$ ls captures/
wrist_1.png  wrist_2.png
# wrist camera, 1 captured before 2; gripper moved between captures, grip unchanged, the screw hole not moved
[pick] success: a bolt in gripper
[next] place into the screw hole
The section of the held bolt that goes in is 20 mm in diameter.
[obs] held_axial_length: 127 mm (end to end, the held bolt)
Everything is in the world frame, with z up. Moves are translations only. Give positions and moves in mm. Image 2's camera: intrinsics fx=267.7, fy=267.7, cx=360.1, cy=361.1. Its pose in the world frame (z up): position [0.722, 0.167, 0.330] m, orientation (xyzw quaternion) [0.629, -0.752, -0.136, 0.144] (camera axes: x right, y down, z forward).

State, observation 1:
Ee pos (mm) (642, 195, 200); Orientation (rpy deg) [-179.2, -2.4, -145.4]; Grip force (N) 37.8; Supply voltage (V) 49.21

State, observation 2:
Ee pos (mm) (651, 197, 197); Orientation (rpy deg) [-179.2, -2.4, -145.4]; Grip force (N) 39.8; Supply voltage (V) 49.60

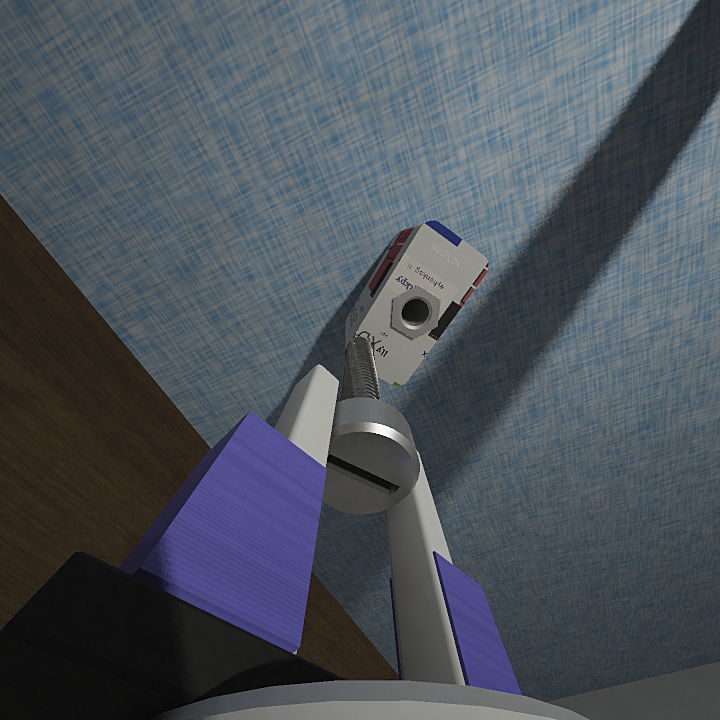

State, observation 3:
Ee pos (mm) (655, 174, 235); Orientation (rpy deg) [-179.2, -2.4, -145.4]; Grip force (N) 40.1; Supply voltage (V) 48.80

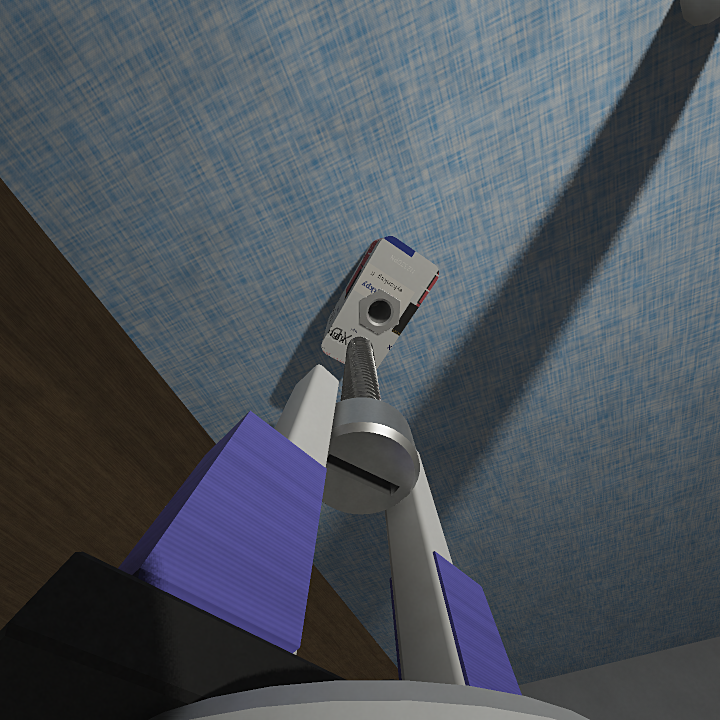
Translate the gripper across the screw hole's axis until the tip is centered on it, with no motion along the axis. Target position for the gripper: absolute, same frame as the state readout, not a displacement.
(670, 152, 235)
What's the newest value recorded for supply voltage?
48.80 V
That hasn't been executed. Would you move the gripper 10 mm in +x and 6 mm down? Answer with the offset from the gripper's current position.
(10, 0, -6)
